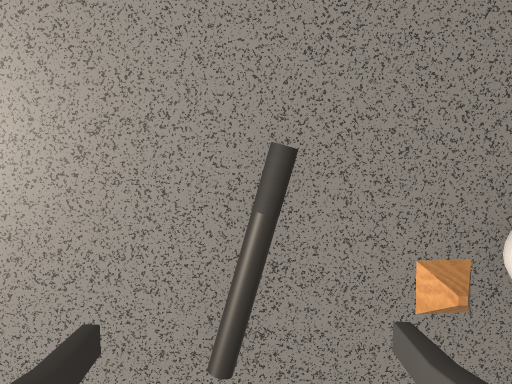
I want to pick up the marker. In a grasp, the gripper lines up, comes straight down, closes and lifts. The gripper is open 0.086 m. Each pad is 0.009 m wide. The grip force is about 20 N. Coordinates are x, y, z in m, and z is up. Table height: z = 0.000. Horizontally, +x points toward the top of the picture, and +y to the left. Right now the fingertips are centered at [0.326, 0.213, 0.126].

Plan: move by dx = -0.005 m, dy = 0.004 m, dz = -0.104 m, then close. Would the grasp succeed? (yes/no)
no

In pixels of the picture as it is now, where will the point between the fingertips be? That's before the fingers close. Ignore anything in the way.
[240, 259]

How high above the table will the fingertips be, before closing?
0.022 m

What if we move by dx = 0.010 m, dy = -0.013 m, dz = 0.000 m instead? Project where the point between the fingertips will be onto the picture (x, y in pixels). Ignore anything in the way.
[292, 305]

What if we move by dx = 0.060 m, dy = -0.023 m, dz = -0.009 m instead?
[323, 133]

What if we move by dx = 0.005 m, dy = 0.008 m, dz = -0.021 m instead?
[223, 297]

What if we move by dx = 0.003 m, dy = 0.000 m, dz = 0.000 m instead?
[247, 329]

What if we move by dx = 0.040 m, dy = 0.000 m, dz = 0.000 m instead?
[247, 204]

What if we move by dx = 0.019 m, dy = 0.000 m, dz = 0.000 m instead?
[247, 275]
